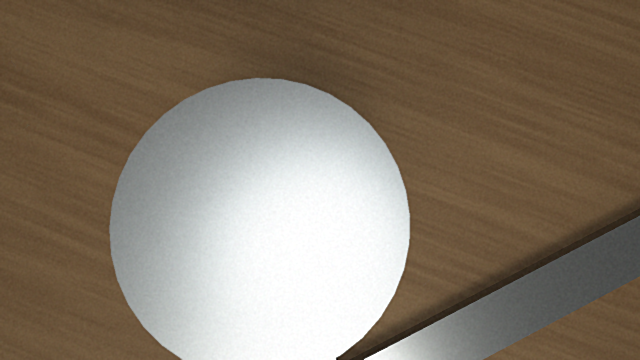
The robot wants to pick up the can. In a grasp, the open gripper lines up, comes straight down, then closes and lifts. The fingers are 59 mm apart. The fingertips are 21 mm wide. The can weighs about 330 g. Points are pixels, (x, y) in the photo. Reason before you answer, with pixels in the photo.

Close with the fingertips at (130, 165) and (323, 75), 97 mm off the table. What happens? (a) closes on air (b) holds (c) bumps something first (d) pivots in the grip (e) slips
Way in: clear.
The fingers overlap it by 25 mm from their tips.
They meet a corner or a slope.
That's too steep for friction to hold.
Answer: e
